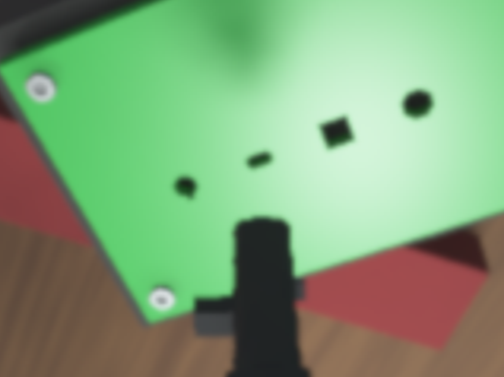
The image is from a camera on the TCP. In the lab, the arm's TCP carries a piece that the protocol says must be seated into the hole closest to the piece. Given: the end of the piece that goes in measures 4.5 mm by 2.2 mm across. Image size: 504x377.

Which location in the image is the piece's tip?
(261, 220)
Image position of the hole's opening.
(259, 160)
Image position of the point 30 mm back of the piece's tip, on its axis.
(266, 340)
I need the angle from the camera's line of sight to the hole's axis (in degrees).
28 degrees
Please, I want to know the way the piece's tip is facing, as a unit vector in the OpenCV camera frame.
[-0.02, -0.65, 0.76]
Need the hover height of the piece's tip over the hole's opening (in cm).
2.50 cm
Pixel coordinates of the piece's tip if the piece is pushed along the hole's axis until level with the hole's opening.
(263, 143)
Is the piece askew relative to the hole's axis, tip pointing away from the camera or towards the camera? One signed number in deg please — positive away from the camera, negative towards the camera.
1
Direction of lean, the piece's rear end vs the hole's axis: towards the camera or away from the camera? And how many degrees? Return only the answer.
Towards, 1 degree
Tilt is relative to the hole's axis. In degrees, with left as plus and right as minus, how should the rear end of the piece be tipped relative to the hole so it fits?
+2°
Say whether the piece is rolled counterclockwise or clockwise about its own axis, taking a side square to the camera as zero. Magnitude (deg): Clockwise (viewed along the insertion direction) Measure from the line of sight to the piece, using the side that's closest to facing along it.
Can't tell exactly from this view: somewhere between 19 degrees clockwise and 14 degrees counterclockwise. A closer look or another angle would help.
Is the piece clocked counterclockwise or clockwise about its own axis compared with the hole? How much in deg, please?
Can't tell exactly from this view: probably between 26 degrees clockwise and 7 degrees counterclockwise. A closer look or another angle would help.
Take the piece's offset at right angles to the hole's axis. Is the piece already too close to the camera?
Yes
